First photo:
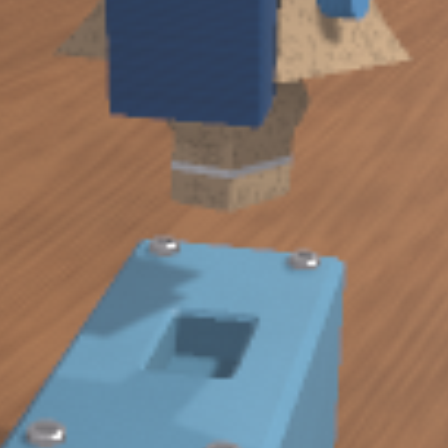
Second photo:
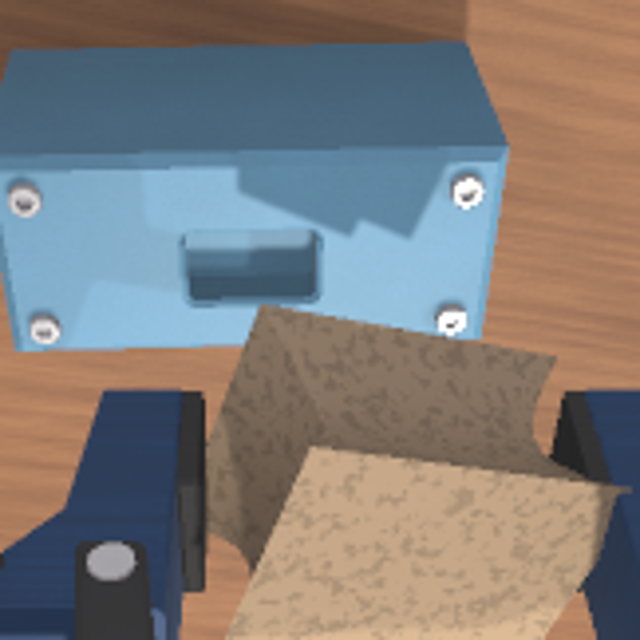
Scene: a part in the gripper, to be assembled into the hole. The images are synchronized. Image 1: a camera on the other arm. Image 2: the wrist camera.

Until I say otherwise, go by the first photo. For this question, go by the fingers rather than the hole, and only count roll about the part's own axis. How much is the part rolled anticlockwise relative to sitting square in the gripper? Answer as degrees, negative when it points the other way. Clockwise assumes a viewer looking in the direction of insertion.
-19.1
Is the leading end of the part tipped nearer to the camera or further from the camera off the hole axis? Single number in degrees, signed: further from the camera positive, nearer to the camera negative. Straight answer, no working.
-9.1
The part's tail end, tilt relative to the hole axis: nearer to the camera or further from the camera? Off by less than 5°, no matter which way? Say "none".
further
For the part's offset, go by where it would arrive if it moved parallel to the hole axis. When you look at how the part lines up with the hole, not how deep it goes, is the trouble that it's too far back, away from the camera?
Yes
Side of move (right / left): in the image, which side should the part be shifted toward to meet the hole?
Left
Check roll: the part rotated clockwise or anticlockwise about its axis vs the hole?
clockwise
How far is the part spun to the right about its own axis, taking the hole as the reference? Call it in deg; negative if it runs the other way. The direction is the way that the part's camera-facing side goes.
-19.1
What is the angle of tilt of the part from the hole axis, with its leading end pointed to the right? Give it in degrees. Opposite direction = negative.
-1.8
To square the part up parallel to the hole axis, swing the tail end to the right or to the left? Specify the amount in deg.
1.8° left
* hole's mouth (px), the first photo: (200, 341)
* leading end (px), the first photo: (230, 198)
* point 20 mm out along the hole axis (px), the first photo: (203, 203)
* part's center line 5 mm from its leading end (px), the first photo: (232, 162)
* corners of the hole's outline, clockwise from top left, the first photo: (174, 308), (255, 317), (228, 377), (141, 367)
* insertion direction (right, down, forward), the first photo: [-0.04, 0.93, 0.35]
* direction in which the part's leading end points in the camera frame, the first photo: [-0.07, 0.98, 0.20]
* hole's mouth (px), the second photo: (251, 268)
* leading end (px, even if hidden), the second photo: (326, 348)
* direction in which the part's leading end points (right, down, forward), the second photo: [-0.20, -0.66, 0.72]
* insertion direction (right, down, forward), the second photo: [-0.04, -0.67, 0.74]
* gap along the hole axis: 17 mm
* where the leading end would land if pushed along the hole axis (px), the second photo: (317, 277)
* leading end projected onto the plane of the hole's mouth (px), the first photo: (227, 314)
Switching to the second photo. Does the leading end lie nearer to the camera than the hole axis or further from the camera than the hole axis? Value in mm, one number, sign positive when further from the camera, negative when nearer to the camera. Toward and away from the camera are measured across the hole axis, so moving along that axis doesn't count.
+3
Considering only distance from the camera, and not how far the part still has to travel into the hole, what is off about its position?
It is too far from the camera
